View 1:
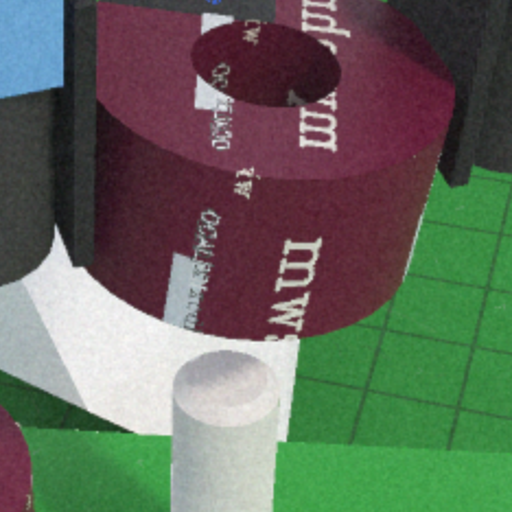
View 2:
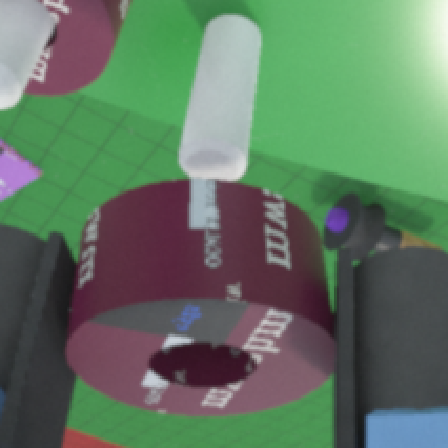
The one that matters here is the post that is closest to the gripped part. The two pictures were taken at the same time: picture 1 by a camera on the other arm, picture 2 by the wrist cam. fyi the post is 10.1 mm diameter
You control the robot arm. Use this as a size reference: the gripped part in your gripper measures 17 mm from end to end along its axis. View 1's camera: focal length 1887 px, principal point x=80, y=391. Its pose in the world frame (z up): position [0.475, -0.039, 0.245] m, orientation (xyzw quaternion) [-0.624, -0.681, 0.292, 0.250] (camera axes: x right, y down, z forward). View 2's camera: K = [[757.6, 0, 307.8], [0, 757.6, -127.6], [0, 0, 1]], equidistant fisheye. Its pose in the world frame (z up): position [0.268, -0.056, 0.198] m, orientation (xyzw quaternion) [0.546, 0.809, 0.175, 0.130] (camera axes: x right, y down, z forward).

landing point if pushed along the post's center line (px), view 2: x=215, y=160
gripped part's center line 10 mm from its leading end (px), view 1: x=253, y=130
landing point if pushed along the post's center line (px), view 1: x=228, y=364
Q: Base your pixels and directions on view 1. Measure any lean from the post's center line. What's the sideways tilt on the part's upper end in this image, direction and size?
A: Right, 7°
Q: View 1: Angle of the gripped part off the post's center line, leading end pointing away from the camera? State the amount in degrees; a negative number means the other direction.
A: -2
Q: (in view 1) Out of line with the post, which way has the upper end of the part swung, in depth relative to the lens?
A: Away from the lens
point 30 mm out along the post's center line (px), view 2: x=183, y=345
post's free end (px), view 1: x=226, y=378
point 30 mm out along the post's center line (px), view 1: x=238, y=114
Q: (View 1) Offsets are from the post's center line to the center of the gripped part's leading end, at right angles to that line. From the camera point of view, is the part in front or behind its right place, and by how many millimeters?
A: Behind, 2 mm
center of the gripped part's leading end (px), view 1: x=234, y=224
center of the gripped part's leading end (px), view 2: x=201, y=253
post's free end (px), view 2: x=211, y=167
